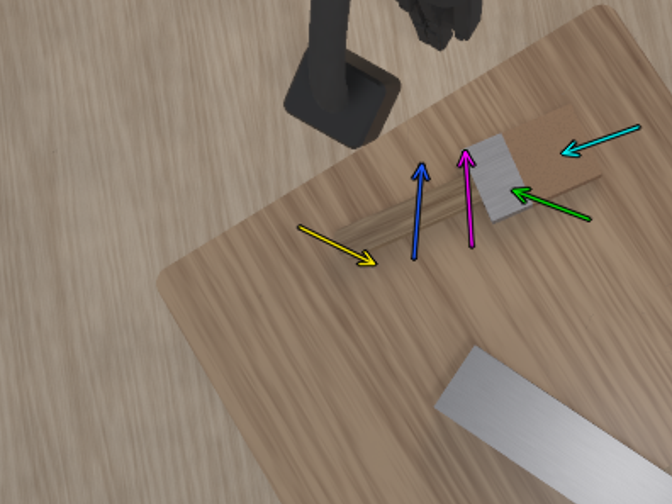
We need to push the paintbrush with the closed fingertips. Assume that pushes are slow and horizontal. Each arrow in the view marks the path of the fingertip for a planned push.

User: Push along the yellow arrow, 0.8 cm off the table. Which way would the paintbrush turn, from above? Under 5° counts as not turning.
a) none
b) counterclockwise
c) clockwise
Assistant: b

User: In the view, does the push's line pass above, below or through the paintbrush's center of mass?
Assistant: Below it

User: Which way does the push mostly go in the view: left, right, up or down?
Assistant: right

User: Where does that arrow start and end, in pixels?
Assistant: From [299, 227] to [374, 263]
